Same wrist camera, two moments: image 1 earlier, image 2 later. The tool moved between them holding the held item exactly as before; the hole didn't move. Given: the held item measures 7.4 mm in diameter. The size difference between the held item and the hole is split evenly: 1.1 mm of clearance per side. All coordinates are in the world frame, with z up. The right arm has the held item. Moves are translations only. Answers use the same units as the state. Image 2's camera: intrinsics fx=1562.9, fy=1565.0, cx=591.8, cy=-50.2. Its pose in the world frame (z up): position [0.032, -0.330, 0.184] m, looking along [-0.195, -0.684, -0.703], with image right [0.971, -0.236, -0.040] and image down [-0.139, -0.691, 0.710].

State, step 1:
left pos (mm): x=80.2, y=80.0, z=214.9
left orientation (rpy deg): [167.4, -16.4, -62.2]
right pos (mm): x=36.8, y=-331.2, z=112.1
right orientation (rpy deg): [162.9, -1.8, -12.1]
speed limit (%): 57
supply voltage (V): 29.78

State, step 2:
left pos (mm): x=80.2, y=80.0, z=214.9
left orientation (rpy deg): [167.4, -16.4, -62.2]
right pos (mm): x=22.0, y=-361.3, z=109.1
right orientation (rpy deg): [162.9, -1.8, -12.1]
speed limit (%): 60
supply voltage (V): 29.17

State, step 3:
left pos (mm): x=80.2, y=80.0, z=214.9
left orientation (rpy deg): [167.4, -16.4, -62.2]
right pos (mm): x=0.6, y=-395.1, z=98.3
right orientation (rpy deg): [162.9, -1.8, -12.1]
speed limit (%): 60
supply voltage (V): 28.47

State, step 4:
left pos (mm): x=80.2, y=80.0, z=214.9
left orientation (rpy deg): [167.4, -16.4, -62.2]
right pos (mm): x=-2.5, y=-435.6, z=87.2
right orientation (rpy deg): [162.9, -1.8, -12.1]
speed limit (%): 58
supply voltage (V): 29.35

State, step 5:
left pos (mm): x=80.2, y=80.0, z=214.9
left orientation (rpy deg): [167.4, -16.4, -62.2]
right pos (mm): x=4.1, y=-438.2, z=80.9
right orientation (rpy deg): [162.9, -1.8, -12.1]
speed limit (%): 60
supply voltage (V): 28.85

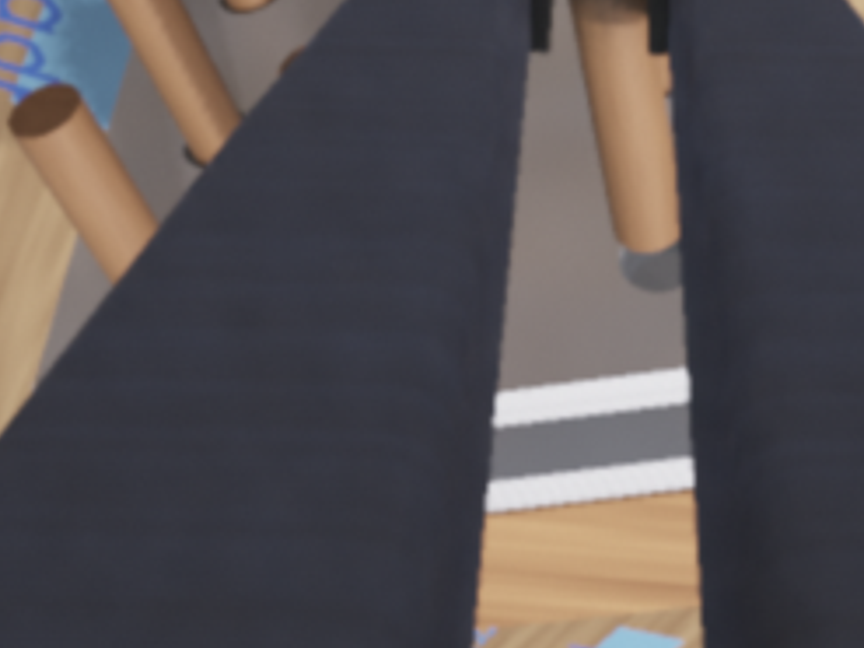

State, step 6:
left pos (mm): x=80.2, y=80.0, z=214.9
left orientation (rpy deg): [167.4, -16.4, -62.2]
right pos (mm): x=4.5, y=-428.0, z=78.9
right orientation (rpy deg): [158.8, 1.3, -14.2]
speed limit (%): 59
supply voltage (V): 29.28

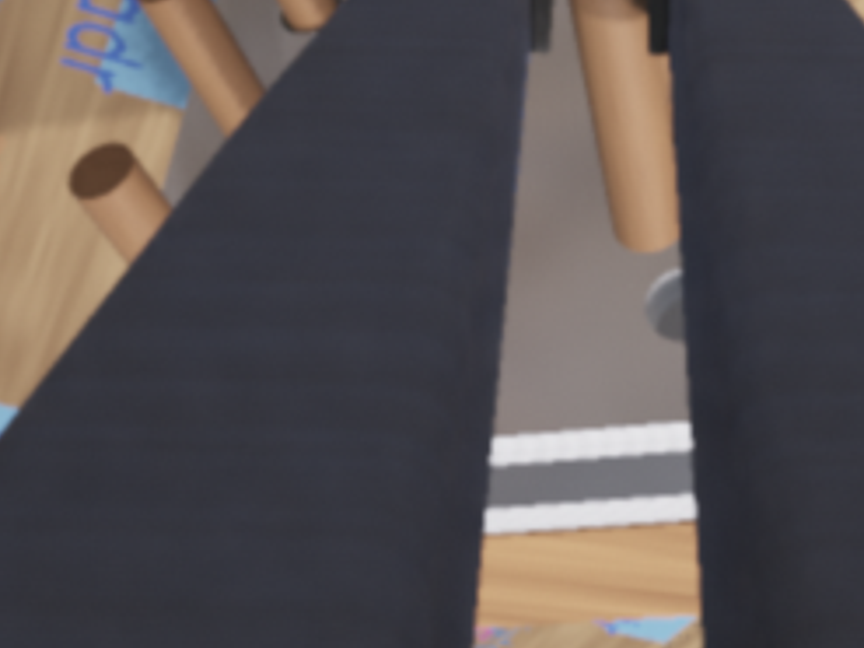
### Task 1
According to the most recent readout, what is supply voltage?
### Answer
29.28 V
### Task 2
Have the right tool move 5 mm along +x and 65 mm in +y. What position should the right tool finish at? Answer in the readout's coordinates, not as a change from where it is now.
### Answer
x=9.5, y=-363.0, z=78.9
